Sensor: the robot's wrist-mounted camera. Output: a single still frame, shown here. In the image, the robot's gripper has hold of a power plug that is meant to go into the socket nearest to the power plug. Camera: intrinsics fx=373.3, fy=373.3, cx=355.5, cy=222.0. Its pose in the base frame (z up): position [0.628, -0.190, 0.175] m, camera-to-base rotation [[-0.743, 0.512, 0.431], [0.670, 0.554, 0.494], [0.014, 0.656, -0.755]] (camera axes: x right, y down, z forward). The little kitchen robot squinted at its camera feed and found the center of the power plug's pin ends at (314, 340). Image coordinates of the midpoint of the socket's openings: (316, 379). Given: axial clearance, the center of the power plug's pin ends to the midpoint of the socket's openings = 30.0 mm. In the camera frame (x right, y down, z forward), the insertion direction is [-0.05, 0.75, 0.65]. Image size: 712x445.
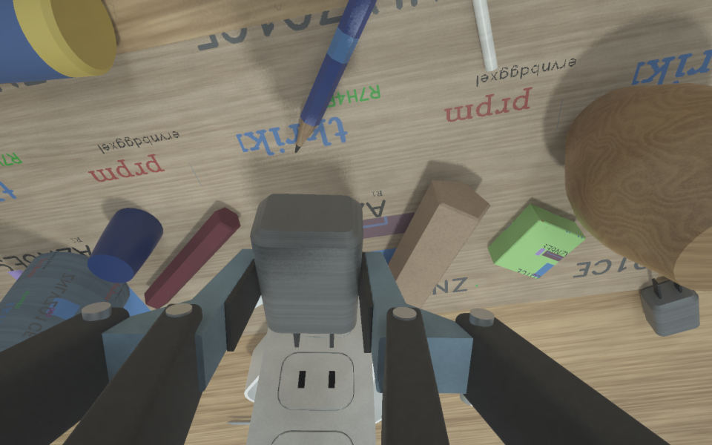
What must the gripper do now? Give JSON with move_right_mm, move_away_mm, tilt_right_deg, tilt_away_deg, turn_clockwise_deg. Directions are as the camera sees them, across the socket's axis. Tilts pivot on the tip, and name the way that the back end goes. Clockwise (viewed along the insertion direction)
{"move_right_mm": 0.1, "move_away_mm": -0.2, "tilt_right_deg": 0, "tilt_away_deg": 0, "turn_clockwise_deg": 0}
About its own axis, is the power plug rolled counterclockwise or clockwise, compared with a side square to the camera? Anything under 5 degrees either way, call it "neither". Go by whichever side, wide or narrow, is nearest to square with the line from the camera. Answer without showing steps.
Clockwise
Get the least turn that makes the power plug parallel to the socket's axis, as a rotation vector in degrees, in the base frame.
[0, 0, 0]
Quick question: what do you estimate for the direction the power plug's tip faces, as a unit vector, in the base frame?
[0.70, 0.71, 0.00]
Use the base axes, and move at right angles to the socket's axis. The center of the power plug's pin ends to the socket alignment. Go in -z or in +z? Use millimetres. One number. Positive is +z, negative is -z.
0.2
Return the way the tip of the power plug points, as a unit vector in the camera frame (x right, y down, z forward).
[-0.05, 0.75, 0.66]
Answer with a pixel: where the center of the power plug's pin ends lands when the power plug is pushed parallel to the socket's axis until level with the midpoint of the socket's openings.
(316, 378)
